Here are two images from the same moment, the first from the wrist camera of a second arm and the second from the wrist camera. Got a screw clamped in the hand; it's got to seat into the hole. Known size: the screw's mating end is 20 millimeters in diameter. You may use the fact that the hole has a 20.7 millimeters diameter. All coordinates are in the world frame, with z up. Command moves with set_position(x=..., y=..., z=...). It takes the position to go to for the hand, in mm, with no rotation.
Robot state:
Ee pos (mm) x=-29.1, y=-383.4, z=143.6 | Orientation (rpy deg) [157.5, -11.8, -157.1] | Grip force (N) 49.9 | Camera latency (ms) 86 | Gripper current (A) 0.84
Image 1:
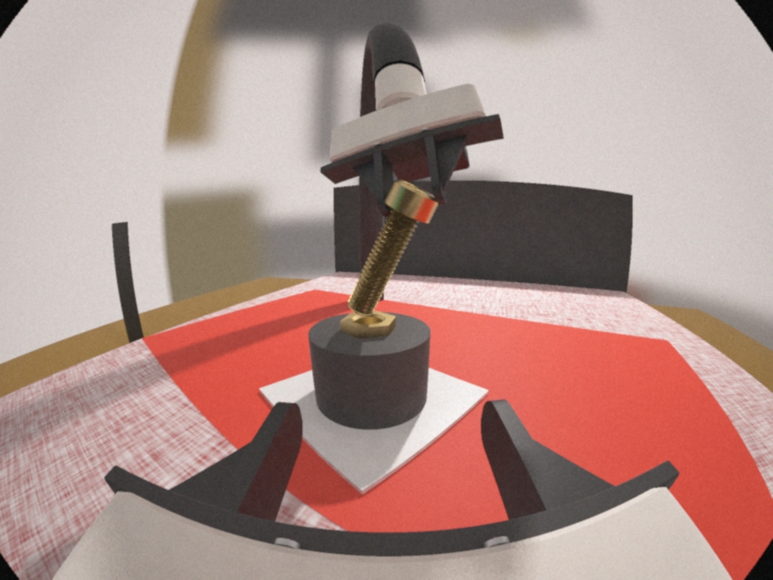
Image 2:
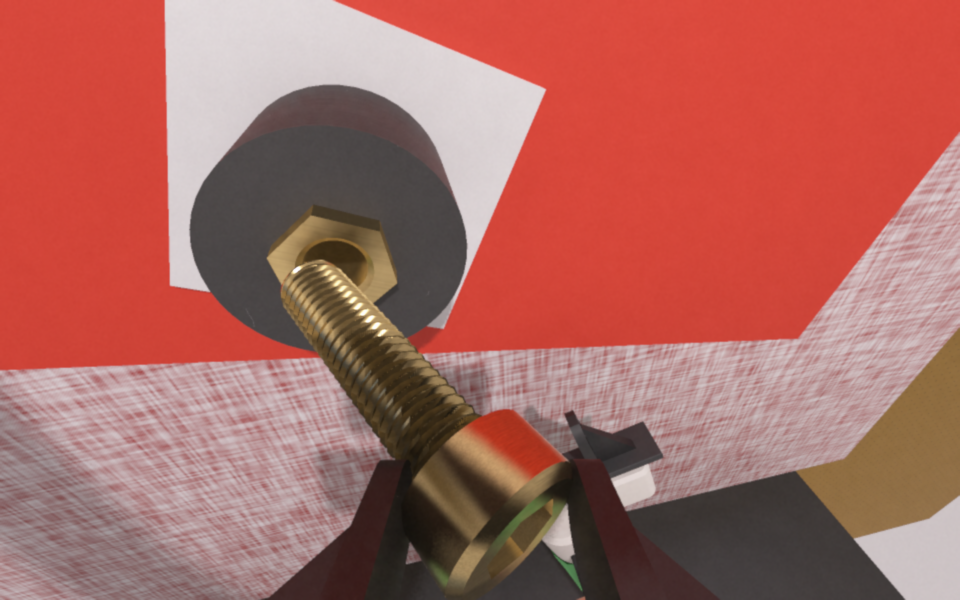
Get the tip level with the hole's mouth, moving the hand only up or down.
set_position(x=-29.1, y=-383.4, z=136.4)
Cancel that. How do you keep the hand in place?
set_position(x=-29.1, y=-383.4, z=143.6)
